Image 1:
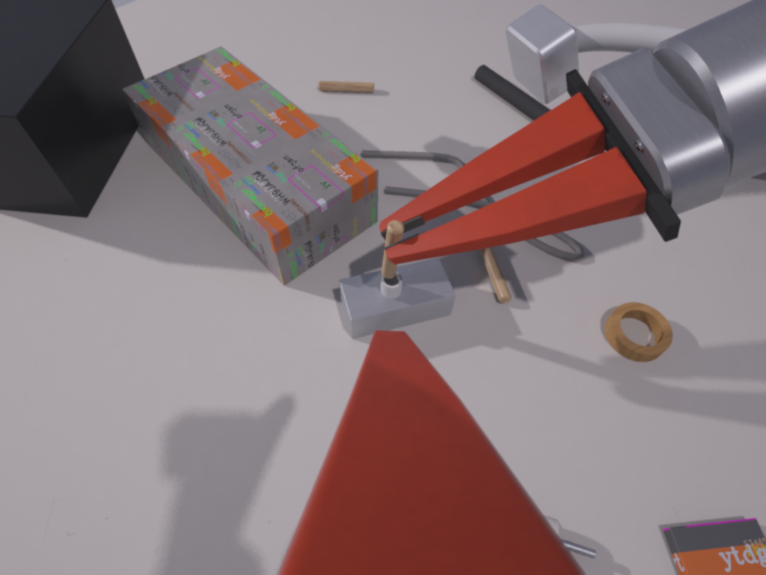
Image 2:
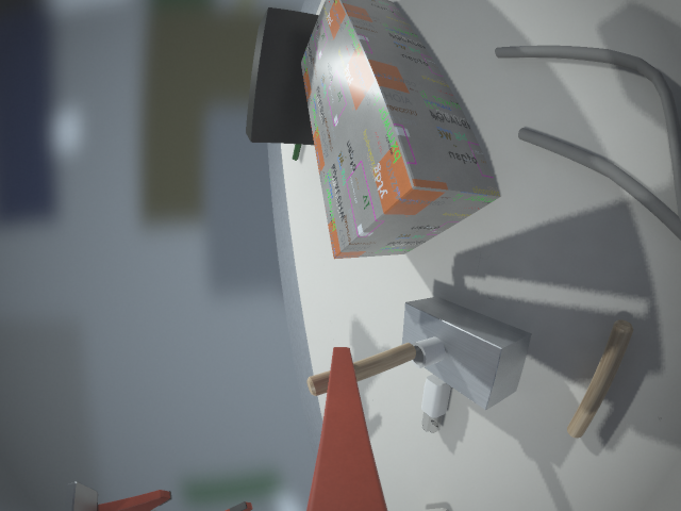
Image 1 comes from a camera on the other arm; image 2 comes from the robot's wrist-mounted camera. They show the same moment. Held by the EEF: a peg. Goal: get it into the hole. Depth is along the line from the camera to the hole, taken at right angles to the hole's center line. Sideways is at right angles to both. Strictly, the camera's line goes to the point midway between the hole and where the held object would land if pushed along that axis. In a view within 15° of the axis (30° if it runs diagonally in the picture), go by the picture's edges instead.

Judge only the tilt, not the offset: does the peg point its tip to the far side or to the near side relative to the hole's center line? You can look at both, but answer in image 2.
Near side

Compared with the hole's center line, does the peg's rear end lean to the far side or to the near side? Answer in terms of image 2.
Far side

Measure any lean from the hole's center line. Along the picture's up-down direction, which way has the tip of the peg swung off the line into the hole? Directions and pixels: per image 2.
Upward

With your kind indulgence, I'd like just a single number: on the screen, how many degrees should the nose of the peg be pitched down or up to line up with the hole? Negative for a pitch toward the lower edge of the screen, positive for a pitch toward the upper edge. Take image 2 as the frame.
-6°

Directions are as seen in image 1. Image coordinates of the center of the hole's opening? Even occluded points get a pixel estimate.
[391, 279]

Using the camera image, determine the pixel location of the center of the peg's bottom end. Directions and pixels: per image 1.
[388, 273]

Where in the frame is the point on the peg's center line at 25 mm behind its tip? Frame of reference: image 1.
[391, 252]

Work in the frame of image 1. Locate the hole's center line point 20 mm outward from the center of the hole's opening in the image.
[392, 259]

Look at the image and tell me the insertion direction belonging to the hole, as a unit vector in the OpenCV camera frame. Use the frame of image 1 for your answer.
[-0.02, 0.55, 0.84]

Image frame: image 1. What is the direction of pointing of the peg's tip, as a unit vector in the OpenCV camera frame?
[-0.07, 0.45, 0.89]

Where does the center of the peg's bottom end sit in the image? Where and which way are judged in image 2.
[412, 350]

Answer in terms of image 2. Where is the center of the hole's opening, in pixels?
[417, 355]

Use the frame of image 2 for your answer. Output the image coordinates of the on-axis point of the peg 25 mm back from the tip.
[366, 368]

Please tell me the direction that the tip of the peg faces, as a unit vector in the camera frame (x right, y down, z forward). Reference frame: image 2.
[0.91, -0.18, 0.38]

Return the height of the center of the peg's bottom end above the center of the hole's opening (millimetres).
3

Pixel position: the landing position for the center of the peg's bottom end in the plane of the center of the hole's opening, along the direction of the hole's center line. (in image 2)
[416, 348]

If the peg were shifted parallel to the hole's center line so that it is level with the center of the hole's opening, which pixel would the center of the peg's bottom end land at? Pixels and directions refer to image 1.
[388, 275]

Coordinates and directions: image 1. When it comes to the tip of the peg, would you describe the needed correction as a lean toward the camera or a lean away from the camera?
Toward

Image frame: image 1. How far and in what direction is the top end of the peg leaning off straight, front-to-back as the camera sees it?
6° toward the camera
